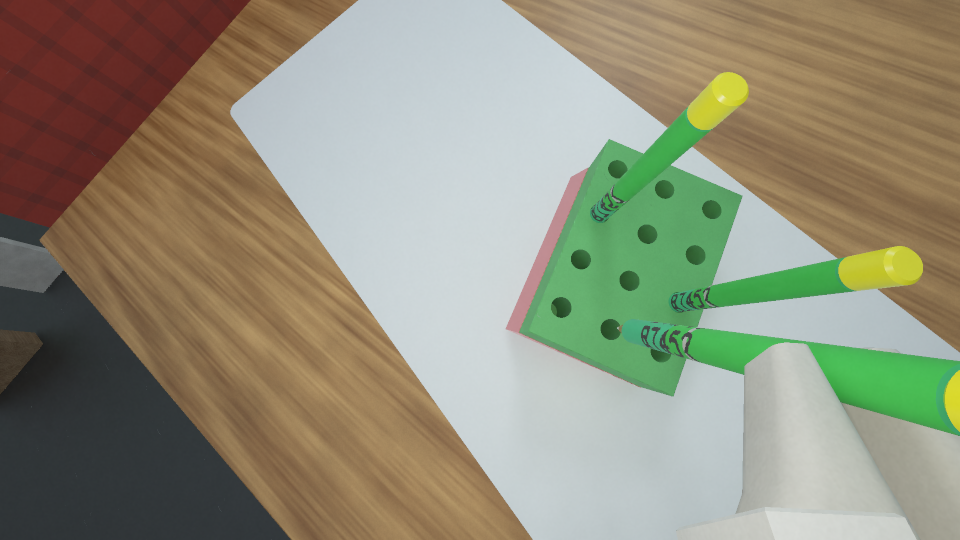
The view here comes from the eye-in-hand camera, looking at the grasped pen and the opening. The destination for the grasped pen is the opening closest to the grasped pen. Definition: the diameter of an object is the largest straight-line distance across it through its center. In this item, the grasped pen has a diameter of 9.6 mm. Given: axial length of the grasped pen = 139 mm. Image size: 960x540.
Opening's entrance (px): (610, 329)
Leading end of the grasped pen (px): (618, 328)
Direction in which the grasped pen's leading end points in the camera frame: [-0.02, 0.07, 1.00]
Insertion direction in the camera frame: [-0.03, 0.16, 0.99]
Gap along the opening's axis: 20 mm
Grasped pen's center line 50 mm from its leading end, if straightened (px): (675, 324)
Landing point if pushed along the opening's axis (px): (603, 328)
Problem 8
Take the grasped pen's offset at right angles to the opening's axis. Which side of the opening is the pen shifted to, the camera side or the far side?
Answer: The camera side, 4 mm.
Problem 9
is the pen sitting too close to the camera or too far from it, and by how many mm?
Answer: too close to the camera, 4 mm
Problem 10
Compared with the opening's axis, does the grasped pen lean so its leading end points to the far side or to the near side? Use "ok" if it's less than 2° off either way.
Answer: ok
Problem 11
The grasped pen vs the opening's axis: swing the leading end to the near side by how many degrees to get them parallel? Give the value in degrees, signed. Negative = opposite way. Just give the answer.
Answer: +1
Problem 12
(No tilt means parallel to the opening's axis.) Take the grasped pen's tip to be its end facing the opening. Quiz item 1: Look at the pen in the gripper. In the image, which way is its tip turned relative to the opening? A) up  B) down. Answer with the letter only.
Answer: A
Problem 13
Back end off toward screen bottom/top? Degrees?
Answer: Toward screen bottom, 5°
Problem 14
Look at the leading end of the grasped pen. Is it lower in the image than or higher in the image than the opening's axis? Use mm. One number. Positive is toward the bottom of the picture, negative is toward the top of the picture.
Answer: 0
